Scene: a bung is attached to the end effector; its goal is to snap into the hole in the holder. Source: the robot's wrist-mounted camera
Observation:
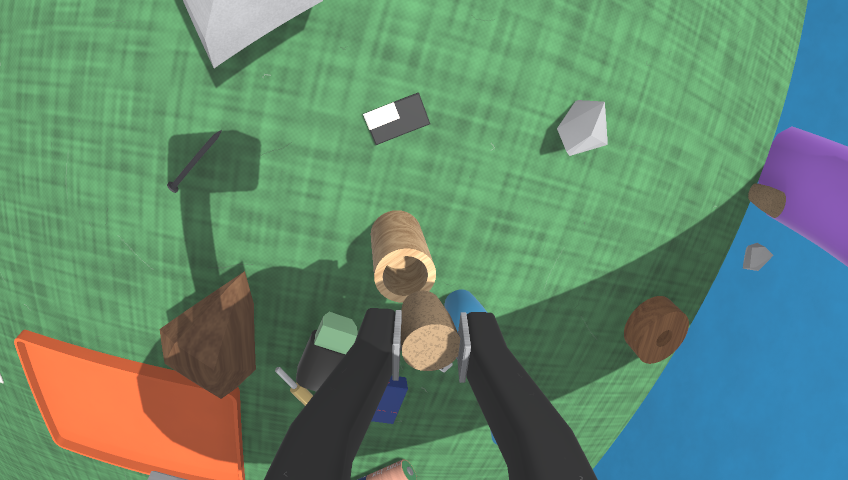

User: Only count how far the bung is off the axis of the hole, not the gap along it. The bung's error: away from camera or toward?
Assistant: Away from the camera.
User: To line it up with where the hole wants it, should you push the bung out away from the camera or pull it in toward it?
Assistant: Pull in
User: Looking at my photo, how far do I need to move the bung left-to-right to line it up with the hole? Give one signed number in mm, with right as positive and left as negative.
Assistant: -3.2 mm
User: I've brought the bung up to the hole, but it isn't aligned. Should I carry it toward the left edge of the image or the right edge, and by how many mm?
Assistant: The left edge, 3.2 mm
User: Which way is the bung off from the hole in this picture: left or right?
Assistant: right
